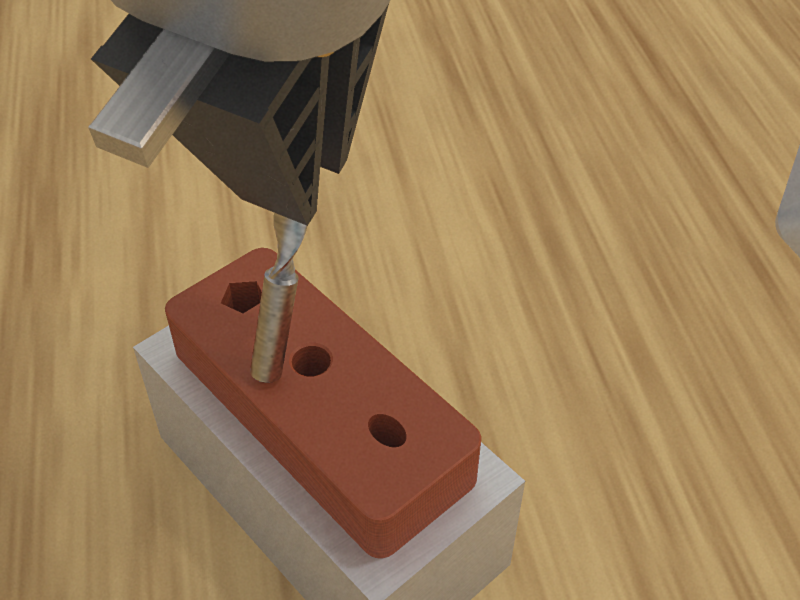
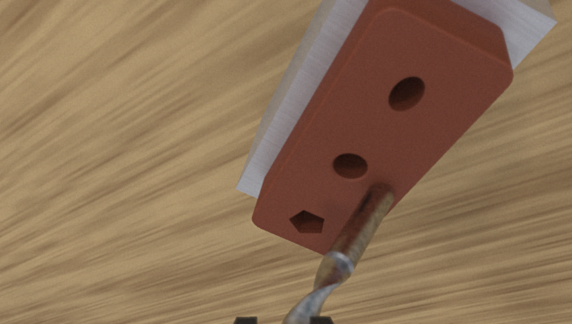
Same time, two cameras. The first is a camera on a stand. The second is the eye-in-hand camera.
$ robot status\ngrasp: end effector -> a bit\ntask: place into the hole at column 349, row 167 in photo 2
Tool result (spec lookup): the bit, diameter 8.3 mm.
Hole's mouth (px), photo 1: [311, 359]
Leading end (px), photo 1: [265, 374]
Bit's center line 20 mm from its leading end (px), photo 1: [275, 312]
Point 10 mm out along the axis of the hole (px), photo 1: [308, 335]
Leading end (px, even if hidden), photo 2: [381, 193]
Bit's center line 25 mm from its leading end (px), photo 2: [348, 248]
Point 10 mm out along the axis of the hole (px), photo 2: [346, 191]
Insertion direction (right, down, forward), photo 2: [0.19, -0.67, 0.72]
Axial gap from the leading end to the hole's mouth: 1 mm
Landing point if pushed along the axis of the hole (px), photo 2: [381, 190]
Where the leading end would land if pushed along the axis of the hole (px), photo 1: [266, 377]

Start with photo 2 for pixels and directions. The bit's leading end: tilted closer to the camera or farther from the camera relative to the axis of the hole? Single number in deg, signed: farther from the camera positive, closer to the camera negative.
5

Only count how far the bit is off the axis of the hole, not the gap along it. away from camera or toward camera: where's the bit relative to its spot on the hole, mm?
away from camera, 8 mm

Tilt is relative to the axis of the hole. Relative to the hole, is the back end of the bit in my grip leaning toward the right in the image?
No

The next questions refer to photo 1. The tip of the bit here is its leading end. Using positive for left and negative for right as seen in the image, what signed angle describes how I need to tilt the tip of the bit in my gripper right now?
-14°
